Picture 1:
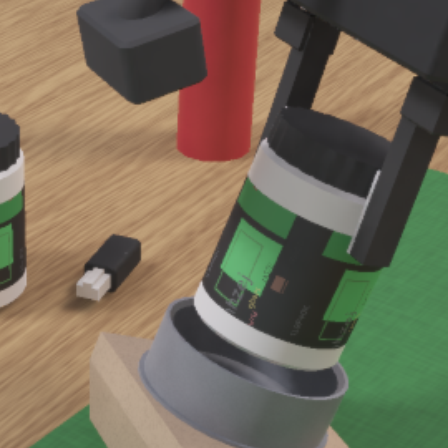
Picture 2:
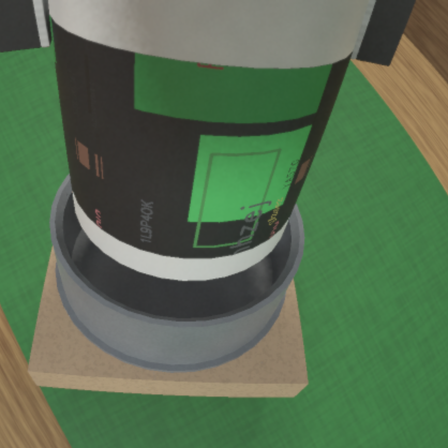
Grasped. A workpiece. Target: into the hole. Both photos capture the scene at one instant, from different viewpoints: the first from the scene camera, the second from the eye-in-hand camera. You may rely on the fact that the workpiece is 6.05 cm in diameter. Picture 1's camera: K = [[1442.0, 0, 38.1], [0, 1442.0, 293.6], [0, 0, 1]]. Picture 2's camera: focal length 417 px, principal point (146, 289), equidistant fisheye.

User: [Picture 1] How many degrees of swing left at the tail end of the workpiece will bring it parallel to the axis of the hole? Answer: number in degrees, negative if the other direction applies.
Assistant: 0.0
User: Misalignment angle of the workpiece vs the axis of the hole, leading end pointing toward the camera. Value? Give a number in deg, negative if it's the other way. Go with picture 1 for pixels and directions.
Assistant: 0.0
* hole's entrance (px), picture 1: (257, 345)
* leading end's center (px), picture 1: (264, 331)
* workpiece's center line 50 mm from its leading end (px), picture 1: (315, 218)
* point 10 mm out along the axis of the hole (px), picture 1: (267, 323)
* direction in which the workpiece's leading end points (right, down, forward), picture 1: [-0.33, 0.86, 0.38]
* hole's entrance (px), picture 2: (179, 211)
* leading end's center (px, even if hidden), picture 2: (181, 195)
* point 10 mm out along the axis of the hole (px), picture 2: (182, 186)
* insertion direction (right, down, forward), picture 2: [-0.03, 0.53, 0.85]
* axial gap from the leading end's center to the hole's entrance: 6 mm
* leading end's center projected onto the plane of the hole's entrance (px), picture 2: (179, 210)
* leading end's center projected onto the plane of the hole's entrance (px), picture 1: (257, 345)
